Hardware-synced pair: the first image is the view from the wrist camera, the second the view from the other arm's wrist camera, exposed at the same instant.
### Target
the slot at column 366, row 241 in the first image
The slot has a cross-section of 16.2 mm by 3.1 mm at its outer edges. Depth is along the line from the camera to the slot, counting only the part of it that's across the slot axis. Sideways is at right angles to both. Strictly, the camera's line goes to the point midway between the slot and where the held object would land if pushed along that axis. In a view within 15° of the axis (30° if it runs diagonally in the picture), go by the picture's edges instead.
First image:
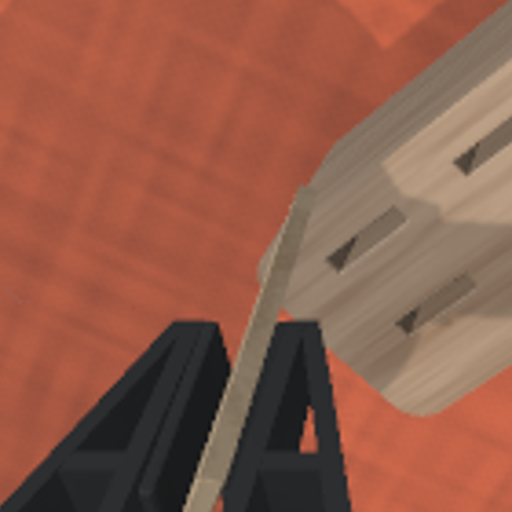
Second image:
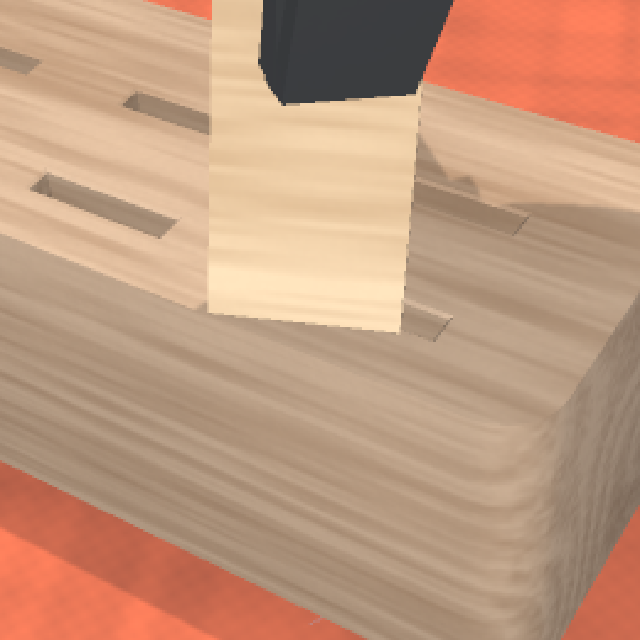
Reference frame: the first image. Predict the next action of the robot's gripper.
Swing the gripped plate's tail end 9° left and 3° to the near side, pivoting on its tip. Roll it 24° clockwise, as seen from its tail end. Move the gripped plate 0.0110 m right and 0.0026 m to the far side. Then guide it straight in.
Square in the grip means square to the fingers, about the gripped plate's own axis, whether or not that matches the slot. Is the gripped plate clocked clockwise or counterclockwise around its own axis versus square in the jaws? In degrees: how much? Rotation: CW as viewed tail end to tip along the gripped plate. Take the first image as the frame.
Clockwise, 24°
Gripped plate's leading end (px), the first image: [294, 224]
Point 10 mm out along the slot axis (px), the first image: [348, 278]
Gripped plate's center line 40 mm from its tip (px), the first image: [220, 444]
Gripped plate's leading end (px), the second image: [304, 315]
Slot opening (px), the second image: [359, 297]
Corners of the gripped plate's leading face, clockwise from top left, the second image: [213, 296], [402, 315], [399, 335], [207, 314]
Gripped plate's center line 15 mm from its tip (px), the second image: [312, 158]
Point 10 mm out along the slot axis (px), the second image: [357, 212]
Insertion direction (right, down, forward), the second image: [0.11, 0.77, 0.63]
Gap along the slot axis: 0.0077 m
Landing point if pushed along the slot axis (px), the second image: [308, 380]
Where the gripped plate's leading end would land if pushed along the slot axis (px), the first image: [310, 197]
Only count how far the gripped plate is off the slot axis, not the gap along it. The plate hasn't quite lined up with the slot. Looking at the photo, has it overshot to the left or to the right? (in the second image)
It has overshot to the left.
